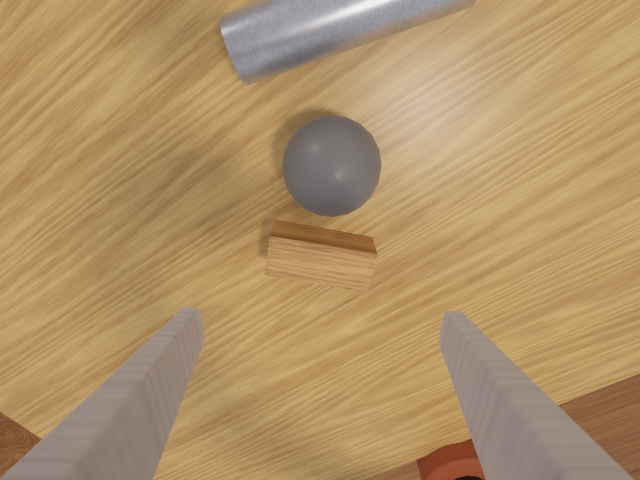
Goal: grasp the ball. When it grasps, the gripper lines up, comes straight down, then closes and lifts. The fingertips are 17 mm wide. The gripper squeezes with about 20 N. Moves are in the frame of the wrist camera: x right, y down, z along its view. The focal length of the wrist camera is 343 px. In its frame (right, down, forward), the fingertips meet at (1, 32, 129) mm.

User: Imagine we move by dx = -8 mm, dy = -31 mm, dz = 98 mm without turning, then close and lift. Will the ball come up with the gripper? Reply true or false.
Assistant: false

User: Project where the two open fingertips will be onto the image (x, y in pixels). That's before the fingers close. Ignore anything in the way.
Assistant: (240, 240) and (376, 241)
